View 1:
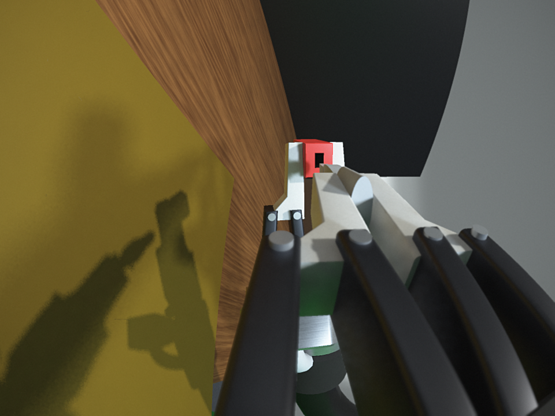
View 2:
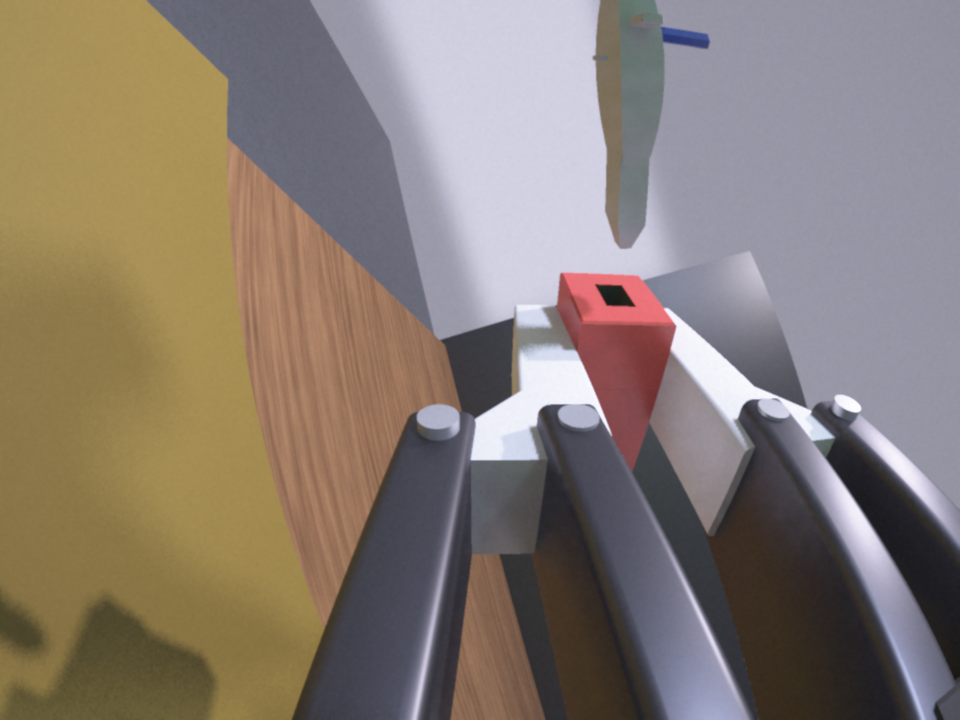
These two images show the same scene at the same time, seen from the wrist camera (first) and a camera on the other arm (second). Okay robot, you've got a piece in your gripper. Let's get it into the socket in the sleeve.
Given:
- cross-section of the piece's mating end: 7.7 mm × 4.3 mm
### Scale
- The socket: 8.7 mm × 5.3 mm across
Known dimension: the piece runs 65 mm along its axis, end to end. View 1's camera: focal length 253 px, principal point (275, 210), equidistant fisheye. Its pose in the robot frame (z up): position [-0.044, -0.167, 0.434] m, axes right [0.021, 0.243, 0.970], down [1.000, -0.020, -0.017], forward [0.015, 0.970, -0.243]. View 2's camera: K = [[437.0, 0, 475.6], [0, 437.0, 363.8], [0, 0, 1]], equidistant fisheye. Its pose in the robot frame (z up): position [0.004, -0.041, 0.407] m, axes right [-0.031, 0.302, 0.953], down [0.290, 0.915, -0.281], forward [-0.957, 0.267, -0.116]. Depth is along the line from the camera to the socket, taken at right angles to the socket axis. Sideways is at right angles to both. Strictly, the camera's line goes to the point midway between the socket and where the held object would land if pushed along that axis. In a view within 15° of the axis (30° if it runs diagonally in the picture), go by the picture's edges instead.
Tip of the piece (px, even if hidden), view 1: (321, 169)
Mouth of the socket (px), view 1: (319, 160)
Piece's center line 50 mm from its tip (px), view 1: (347, 195)
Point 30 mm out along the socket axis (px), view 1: (335, 169)
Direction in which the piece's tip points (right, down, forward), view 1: [0.00, -0.33, 0.94]
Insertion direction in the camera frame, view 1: [-0.07, -0.32, 0.94]
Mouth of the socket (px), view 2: (614, 295)
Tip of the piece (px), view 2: (622, 245)
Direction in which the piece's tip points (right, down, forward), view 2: [0.07, 0.81, 0.58]
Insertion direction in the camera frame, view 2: [0.00, 0.82, 0.57]
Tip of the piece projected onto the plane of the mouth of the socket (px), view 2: (613, 303)
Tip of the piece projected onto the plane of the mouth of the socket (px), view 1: (317, 166)
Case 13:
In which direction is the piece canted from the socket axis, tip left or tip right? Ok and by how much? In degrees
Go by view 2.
Right, 4°
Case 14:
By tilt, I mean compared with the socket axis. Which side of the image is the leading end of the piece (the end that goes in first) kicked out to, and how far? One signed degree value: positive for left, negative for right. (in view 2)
-4°
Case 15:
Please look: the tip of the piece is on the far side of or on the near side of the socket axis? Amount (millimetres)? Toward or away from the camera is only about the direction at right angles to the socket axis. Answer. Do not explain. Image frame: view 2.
Near side, 3.7 mm
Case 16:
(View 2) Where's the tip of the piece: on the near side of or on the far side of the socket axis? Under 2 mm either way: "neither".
Near side
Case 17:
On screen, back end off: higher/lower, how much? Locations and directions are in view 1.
Lower, 3°
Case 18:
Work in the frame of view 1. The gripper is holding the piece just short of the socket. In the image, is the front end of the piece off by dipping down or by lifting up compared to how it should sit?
up
